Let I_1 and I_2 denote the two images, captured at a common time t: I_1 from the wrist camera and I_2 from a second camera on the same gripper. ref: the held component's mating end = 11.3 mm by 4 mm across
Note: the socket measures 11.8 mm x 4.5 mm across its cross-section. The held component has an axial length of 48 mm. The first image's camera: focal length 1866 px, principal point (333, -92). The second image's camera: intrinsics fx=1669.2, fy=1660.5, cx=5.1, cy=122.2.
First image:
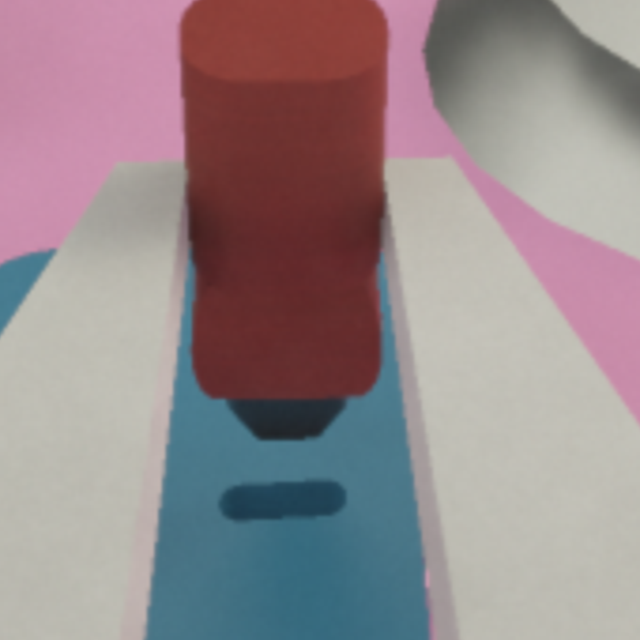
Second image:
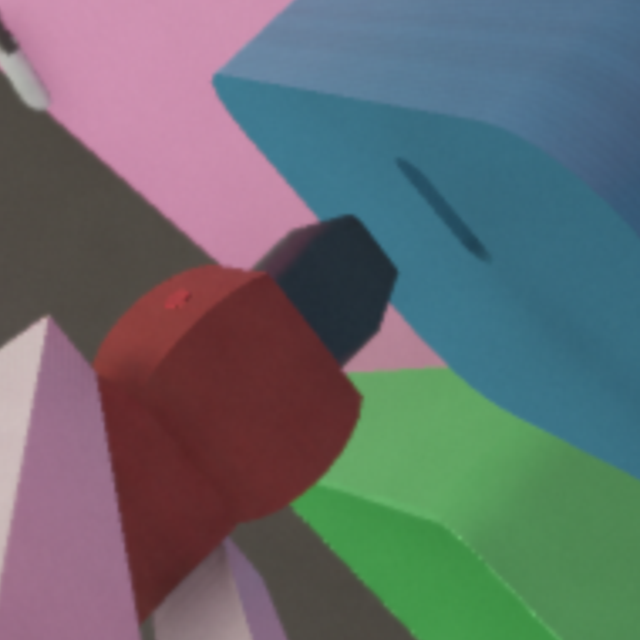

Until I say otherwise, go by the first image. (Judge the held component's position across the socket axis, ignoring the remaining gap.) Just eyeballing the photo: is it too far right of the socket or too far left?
It's too far right.
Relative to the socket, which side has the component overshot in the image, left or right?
Right
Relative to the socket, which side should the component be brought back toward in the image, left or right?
Left
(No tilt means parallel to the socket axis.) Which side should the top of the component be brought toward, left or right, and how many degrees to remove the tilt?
Left, 3°
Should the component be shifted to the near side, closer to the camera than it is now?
Yes
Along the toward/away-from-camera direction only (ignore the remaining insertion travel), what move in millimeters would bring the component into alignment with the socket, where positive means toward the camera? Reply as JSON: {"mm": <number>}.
{"mm": 3}
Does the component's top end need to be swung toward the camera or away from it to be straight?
The top end needs to be swung away from the camera.
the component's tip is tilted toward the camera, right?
no
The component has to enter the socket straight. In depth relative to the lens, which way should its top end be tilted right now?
Away from the lens
